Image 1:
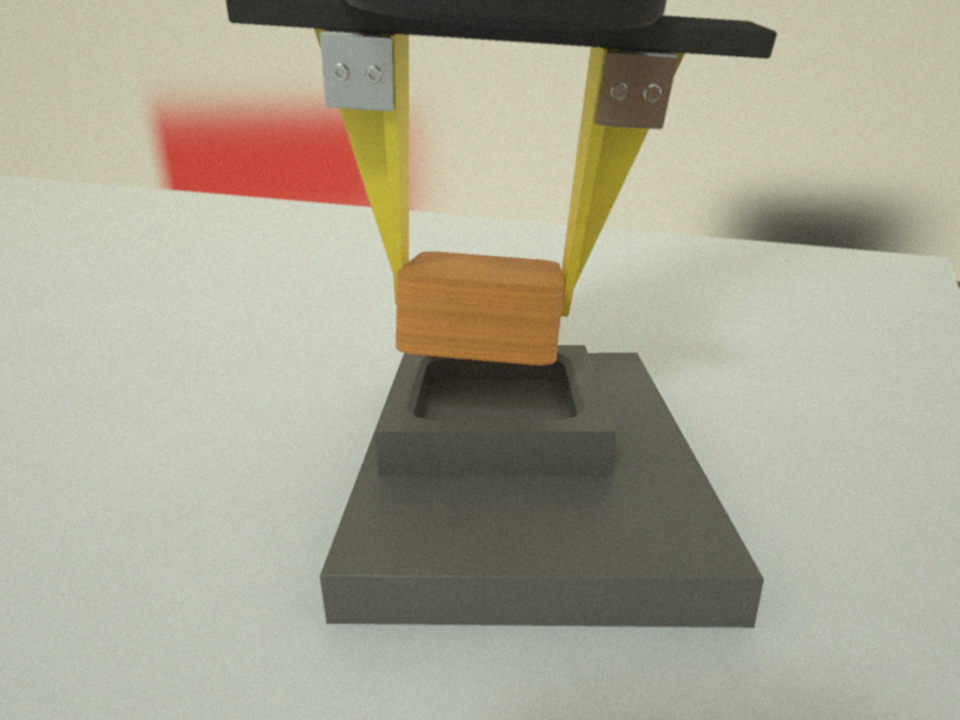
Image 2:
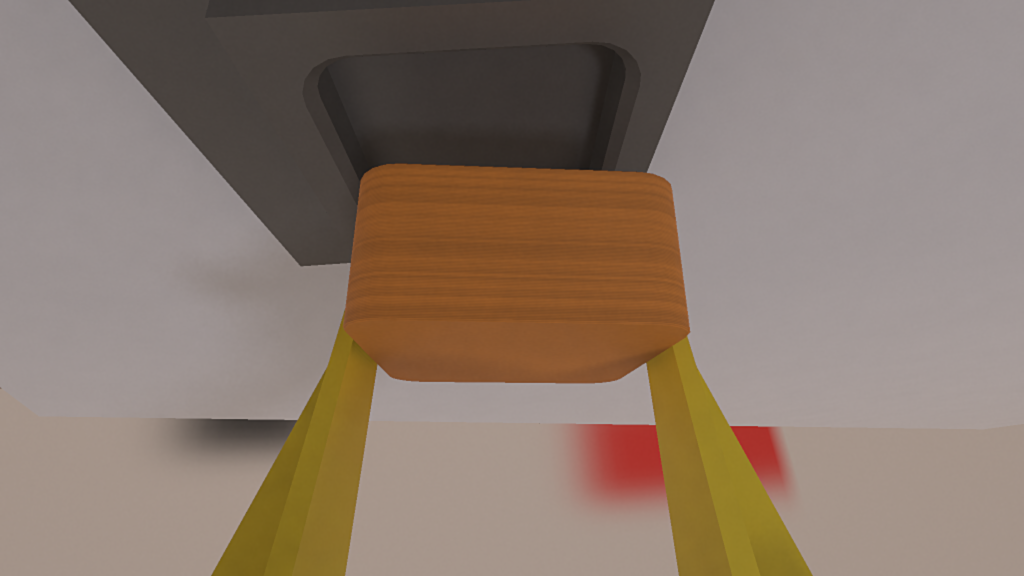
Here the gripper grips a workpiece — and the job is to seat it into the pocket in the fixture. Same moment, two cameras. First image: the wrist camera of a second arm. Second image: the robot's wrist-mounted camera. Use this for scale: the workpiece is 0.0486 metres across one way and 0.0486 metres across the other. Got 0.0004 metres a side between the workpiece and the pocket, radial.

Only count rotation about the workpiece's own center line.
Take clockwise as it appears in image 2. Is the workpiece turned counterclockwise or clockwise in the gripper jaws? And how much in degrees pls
Clockwise, 3.5°
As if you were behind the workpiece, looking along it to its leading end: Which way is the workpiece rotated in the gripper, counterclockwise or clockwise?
Clockwise
